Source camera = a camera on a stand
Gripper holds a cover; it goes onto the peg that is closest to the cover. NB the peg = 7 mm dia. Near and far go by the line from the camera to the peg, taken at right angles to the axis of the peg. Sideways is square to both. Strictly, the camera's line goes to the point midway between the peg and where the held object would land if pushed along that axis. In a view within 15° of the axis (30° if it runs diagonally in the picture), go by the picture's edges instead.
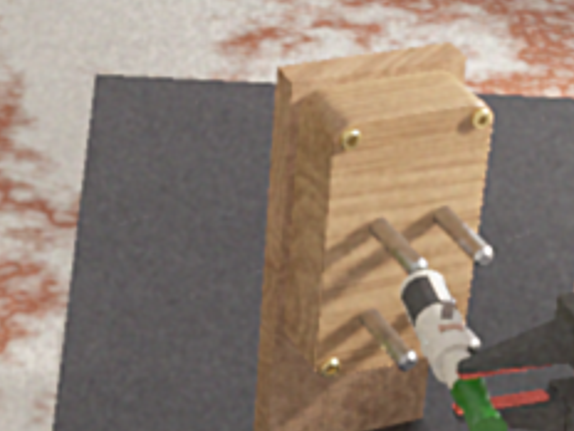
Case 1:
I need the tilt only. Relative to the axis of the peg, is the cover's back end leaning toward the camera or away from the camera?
toward
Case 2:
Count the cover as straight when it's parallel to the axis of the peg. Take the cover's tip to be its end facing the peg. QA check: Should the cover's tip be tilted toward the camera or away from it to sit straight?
The tip should be tilted 10° toward the camera.
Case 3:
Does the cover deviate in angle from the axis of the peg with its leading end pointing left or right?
right
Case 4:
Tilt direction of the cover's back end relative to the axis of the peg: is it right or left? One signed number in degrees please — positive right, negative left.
-10
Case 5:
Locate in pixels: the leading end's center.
(422, 290)
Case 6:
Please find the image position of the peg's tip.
(420, 272)
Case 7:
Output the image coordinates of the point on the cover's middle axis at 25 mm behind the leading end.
(442, 333)
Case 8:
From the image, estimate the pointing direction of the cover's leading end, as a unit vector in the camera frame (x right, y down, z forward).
[-0.24, -0.53, 0.81]
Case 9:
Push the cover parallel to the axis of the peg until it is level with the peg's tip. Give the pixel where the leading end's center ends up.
(409, 276)
